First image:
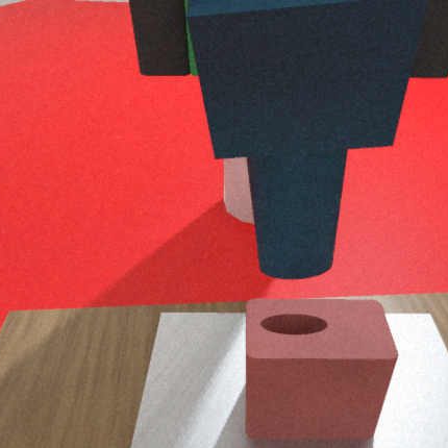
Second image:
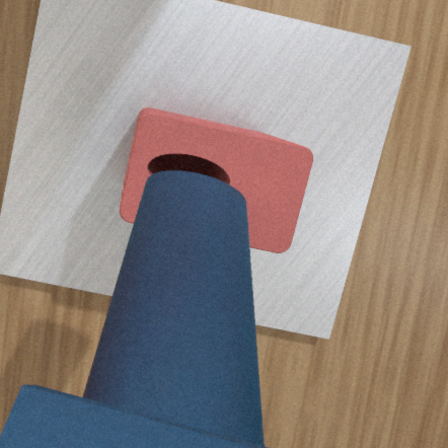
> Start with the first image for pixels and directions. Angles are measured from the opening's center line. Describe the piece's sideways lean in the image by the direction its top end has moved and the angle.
Left, 2.4°
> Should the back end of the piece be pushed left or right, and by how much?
Right, 2.4°
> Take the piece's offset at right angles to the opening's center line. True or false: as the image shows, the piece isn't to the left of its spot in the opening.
False
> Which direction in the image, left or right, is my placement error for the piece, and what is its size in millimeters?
Left, 1 mm
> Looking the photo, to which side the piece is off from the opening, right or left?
Left
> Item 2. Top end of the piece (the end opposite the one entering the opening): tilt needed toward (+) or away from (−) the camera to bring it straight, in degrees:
-22.7°
